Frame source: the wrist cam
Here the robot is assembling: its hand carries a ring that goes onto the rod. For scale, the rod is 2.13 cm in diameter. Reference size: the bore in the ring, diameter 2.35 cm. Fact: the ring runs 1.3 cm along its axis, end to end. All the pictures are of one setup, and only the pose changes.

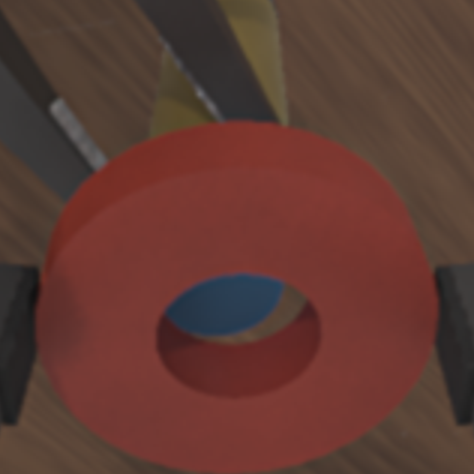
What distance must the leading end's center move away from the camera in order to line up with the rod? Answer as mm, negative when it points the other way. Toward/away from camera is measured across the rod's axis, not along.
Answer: 1

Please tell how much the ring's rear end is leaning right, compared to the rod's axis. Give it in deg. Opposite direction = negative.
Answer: 4

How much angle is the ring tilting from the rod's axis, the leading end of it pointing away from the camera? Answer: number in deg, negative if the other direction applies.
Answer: -3
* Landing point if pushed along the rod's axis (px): [233, 276]

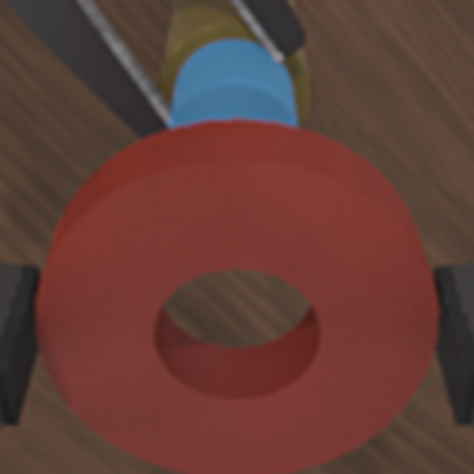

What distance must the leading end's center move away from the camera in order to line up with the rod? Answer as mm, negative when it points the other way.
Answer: -16

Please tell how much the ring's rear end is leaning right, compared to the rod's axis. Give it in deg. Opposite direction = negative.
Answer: 0

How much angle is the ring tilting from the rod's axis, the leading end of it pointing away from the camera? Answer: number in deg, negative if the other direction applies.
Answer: -3
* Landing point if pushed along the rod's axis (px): [237, 236]

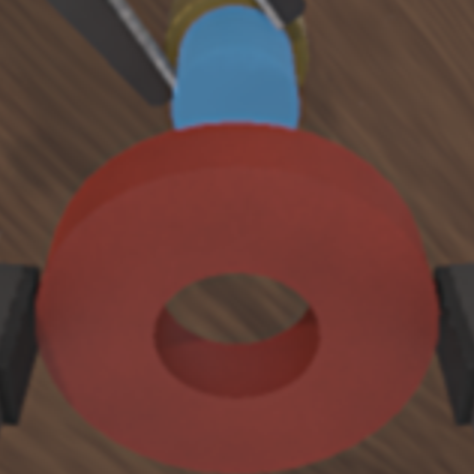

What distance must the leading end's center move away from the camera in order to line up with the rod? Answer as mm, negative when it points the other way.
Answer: -17

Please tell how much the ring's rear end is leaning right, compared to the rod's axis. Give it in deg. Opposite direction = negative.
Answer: 0

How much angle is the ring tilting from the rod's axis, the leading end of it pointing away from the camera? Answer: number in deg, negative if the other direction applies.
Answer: -3
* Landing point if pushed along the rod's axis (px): [237, 197]

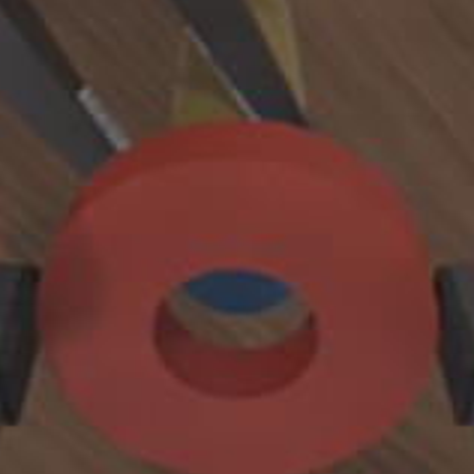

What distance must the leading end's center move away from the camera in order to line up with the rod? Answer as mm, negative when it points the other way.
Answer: 1

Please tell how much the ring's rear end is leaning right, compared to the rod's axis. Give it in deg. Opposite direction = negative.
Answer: -3

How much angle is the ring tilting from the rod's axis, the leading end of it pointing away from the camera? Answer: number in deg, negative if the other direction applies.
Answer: 0
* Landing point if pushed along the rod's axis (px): [239, 258]

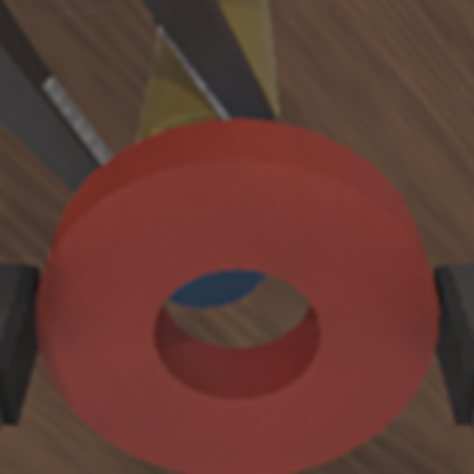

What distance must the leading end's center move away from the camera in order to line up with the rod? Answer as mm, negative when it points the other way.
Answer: -1

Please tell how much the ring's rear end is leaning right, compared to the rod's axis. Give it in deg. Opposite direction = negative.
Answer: 0

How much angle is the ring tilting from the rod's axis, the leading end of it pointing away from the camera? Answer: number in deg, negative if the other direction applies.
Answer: 0
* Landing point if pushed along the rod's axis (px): [237, 259]

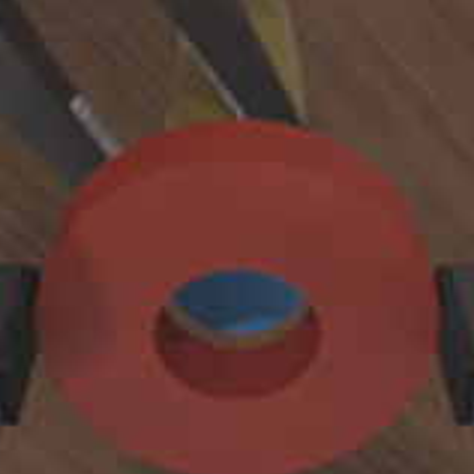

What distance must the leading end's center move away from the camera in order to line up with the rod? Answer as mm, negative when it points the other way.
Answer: 0

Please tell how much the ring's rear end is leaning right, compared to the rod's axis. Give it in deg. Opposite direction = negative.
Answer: 0

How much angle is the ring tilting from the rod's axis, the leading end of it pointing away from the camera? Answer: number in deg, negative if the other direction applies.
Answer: 0
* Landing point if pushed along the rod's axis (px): [237, 278]

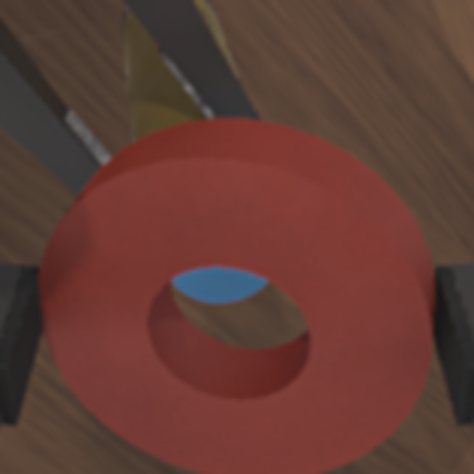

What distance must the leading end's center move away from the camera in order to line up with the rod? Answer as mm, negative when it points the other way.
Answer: 14

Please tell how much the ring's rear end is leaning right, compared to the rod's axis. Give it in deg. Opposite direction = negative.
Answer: -19

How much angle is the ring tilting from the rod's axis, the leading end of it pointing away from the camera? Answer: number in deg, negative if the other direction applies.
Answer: 5
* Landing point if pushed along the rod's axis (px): [219, 188]

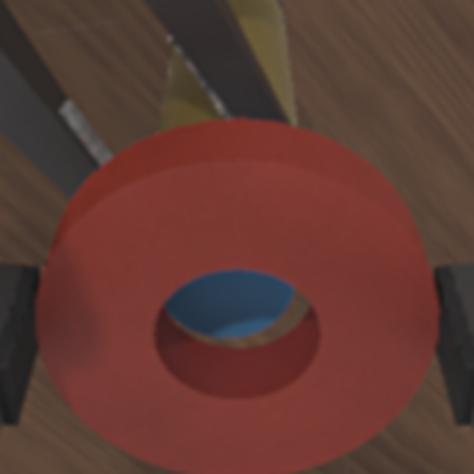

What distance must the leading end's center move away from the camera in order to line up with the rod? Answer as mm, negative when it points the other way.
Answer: 1

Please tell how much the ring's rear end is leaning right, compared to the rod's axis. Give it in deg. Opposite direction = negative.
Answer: 0

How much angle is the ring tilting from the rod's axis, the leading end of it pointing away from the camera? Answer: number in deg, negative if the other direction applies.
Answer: 0
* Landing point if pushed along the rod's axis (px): [237, 278]
